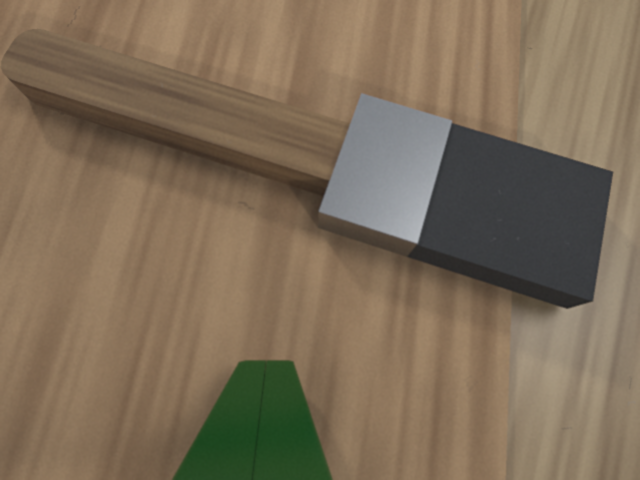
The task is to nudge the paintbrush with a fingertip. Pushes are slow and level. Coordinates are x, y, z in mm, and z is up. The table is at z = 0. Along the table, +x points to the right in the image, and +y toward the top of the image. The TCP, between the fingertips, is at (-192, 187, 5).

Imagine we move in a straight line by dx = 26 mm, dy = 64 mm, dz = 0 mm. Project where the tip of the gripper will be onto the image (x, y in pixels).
(366, 135)

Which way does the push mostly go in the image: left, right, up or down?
up

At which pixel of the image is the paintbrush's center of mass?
(336, 160)

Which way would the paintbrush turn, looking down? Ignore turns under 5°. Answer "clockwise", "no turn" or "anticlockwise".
anticlockwise

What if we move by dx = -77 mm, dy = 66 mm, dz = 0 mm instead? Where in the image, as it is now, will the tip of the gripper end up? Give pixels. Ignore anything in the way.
(4, 124)
